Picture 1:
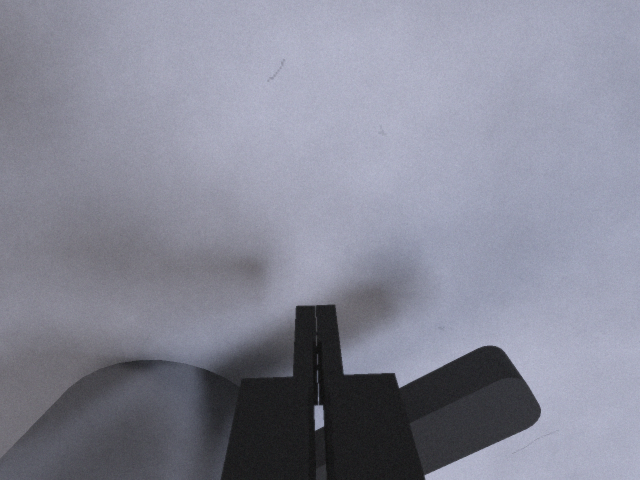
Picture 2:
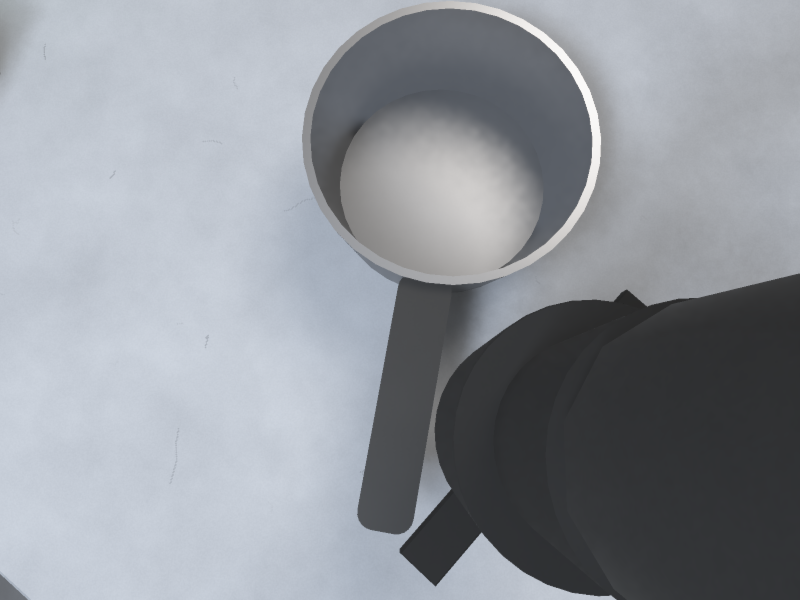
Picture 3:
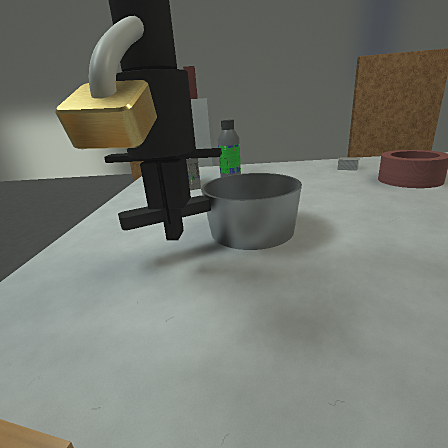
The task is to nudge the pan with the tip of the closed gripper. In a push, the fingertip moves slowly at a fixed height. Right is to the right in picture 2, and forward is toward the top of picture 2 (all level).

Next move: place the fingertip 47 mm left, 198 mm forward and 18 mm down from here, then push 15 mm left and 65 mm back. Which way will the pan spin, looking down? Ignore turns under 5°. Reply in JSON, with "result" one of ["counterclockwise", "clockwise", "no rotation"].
{"result": "counterclockwise"}
